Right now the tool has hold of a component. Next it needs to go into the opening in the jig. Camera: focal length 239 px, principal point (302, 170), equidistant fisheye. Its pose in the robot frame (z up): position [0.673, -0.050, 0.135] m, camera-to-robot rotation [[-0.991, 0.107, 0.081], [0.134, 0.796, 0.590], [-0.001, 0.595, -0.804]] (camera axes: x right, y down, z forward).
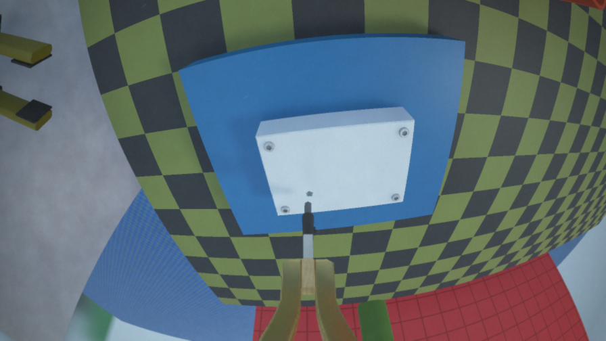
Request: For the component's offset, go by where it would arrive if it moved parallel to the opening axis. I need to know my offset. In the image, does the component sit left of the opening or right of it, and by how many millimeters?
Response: Left of it, 0.9 mm

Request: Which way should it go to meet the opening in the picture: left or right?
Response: Right

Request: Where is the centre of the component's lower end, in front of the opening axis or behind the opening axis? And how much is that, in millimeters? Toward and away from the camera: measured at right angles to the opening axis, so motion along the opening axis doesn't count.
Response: 1.2 mm in front

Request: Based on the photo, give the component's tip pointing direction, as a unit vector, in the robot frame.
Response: [-0.01, 0.01, -1.00]

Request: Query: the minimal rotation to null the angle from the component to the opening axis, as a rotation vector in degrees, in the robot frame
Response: [0, -1, 0]

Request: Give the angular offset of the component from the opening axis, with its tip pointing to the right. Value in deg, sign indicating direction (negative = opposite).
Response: 1

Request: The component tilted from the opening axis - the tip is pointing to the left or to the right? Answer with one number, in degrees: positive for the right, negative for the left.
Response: 1

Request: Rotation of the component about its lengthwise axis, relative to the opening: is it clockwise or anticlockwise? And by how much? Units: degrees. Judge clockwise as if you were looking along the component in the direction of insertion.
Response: Hard to tell from this view: somewhere between 44° clockwise and 5° anticlockwise. A closer look or another angle would help.
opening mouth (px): (309, 194)
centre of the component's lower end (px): (307, 203)
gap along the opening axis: 8.5 mm
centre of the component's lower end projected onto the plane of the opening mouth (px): (307, 192)
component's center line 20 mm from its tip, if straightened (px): (308, 234)
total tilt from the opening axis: 1°
